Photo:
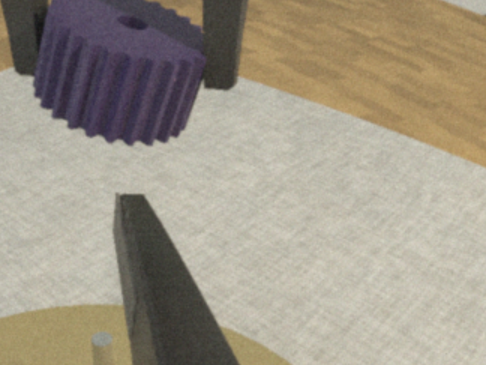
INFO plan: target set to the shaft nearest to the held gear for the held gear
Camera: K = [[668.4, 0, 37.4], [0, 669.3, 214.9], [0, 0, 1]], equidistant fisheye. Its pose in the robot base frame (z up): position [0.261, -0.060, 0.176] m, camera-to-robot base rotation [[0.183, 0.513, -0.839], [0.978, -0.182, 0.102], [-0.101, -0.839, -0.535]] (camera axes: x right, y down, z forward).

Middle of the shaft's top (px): (101,338)
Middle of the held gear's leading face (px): (110,100)
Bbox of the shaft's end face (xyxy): [91, 331, 112, 346]
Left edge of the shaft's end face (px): (91,339)
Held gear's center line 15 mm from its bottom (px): (126,43)
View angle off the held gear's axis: 61°
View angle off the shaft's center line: 47°
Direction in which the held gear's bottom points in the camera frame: [-0.18, 0.75, 0.64]
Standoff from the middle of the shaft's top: 0.0685 m
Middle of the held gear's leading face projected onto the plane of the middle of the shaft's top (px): (120,322)
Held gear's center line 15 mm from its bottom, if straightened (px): (107,38)

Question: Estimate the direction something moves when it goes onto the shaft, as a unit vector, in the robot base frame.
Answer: [0.00, 0.00, -1.00]

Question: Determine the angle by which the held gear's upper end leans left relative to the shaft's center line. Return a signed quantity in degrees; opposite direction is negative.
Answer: -16

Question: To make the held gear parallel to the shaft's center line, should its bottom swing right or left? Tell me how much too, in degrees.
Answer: 16° right

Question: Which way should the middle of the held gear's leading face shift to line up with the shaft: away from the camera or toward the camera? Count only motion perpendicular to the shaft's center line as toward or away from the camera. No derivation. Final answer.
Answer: Toward

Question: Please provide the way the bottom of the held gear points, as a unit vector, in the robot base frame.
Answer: [-0.19, -0.25, -0.95]

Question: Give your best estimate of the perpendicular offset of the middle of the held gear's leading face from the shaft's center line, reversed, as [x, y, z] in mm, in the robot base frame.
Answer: [5.0, -6.9, 0.0]

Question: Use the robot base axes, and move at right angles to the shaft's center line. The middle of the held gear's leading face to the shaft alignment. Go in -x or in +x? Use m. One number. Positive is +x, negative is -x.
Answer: 0.0050

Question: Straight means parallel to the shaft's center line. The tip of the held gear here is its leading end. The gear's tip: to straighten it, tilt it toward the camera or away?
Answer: Toward, by 7°.

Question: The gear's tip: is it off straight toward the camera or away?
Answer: Away, by 7°.

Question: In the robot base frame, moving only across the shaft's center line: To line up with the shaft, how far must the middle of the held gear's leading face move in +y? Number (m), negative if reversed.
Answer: -0.0069
